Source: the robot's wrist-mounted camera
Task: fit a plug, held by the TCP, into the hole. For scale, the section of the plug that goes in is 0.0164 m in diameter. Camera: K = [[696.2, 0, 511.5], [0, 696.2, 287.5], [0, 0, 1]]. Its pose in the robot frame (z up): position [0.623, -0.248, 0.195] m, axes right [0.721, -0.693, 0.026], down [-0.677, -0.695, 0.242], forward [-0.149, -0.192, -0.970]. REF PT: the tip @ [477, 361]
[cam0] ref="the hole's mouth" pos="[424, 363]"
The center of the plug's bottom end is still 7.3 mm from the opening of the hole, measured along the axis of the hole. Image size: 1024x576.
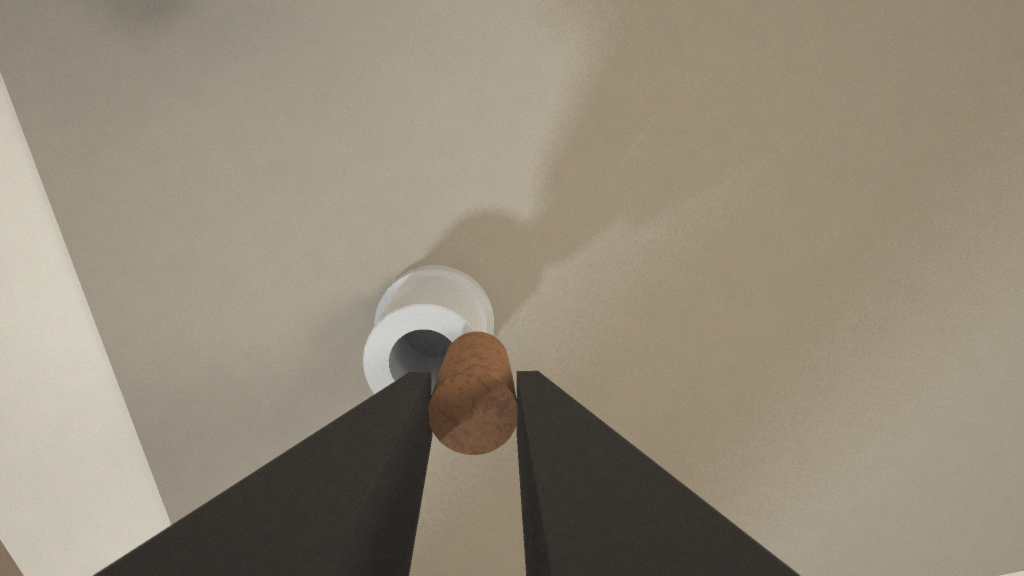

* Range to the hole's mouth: 17.1 cm
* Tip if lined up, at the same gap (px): [421, 374]
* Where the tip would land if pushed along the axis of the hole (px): [477, 350]

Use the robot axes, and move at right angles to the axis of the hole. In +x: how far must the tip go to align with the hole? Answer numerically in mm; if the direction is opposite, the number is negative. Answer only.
-11
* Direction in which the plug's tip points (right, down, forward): [-0.02, -0.26, 0.97]

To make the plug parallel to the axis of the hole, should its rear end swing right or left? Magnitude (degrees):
0°
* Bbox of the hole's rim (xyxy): [388, 329, 459, 396]

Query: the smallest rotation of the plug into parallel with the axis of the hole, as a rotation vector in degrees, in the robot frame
[-1, 1, 0]
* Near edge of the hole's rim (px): [429, 329]
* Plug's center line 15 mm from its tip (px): [475, 386]

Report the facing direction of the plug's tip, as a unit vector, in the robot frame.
[0.02, 0.01, -1.00]

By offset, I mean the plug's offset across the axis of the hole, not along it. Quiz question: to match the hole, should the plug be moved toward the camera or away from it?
Away from it

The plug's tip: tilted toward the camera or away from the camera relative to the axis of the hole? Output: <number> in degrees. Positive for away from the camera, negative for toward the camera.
-1
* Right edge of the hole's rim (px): [459, 369]
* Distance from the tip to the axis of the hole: 13 mm
